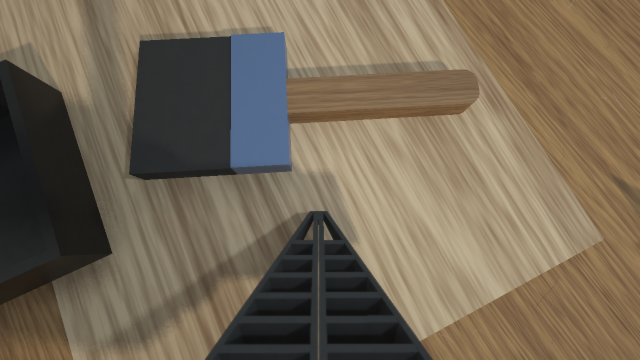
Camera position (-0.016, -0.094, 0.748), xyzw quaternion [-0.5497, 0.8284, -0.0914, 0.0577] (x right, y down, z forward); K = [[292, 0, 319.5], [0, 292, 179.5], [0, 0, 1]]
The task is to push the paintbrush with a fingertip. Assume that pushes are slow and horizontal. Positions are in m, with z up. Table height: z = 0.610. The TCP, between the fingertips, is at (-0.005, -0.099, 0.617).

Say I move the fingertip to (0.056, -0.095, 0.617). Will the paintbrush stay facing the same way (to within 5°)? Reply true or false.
false

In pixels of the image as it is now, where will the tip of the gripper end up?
(262, 103)

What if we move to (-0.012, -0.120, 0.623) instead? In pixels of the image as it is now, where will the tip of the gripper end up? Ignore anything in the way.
(371, 209)

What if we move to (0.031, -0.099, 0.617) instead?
(289, 145)

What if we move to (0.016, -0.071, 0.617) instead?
(243, 197)

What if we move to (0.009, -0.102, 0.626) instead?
(312, 181)
